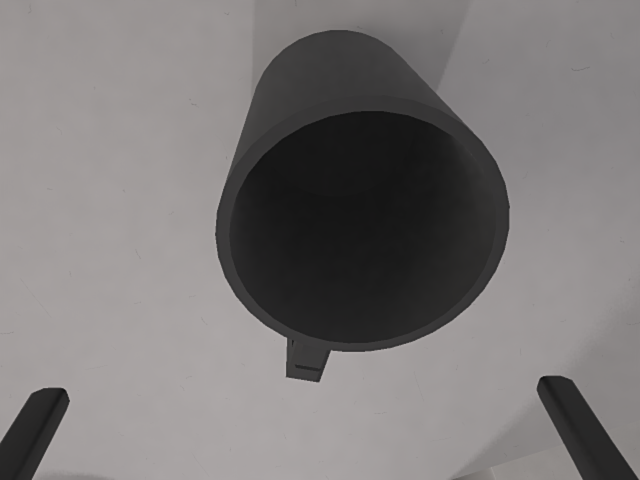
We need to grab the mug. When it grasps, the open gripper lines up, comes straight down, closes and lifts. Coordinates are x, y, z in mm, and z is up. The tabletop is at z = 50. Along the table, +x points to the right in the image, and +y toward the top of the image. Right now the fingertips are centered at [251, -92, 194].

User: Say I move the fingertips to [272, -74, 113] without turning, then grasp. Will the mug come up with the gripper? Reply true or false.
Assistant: true

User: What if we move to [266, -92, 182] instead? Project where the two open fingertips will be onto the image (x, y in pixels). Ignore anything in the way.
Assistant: [158, 350] and [578, 340]
